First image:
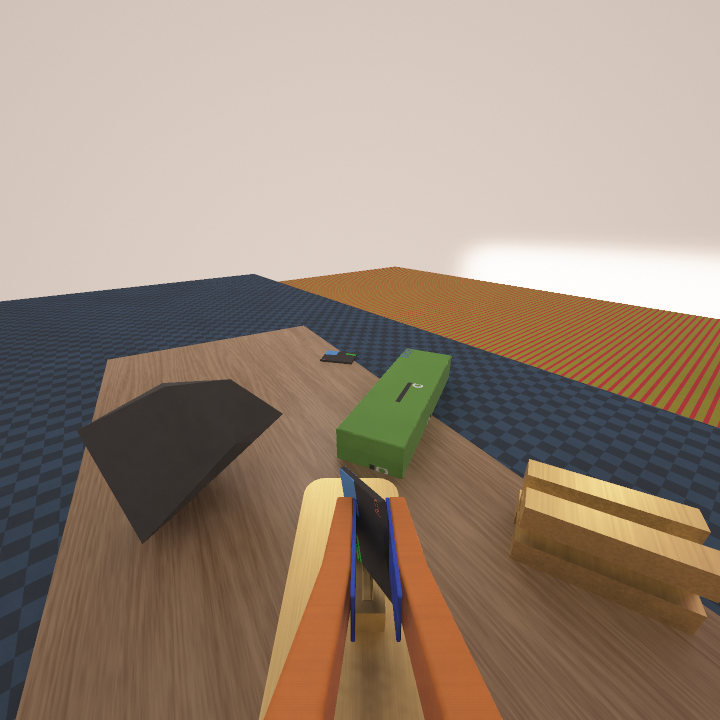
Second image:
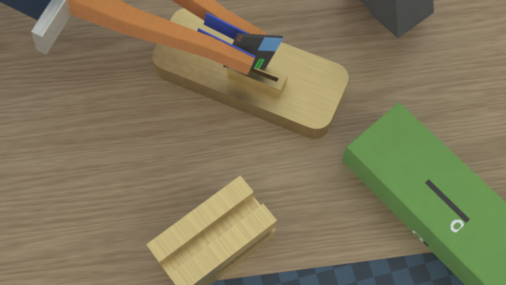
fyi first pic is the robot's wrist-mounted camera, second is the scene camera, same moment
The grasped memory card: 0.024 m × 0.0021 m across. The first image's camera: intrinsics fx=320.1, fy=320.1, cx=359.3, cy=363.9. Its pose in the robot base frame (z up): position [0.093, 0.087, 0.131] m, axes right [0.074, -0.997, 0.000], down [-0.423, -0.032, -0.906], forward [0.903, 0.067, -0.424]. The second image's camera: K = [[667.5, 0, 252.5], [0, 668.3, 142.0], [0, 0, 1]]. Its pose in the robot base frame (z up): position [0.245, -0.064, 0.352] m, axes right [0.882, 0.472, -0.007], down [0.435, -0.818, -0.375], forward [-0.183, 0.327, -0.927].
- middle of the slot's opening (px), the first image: (366,559)
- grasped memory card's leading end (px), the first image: (373,573)
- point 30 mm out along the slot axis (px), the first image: (367,495)
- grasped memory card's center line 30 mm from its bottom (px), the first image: (360,488)
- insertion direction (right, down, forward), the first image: [0.00, 0.91, 0.42]
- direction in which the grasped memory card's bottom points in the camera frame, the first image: [0.13, 0.97, 0.19]
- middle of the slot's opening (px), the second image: (257,71)
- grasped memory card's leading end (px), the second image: (244,66)
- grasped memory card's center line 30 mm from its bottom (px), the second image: (259,38)
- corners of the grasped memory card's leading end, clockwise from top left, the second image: (222,64), (265,65), (265,69), (223,67)
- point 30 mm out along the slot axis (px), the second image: (257,43)
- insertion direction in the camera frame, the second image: [0.01, 0.38, 0.93]
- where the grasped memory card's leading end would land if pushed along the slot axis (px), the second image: (244,69)
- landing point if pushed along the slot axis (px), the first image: (373,580)
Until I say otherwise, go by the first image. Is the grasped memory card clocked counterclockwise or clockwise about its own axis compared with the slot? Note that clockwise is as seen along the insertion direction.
counterclockwise
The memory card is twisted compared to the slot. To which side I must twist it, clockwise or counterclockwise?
Clockwise
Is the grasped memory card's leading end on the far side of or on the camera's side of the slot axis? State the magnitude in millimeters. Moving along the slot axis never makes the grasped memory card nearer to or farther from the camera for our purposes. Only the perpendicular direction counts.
camera's side, 6.8 mm
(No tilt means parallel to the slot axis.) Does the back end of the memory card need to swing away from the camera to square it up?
No
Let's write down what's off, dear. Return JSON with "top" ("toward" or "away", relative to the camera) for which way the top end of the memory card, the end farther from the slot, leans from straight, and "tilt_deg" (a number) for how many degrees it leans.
{"top": "away", "tilt_deg": 14}
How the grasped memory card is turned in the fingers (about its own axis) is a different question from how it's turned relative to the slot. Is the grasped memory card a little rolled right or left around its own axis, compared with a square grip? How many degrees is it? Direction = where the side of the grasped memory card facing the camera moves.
right, 29 degrees
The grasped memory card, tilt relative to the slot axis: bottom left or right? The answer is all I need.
right
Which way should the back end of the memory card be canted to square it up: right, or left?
It should be canted right.
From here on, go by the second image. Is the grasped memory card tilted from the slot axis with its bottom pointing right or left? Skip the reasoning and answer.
left
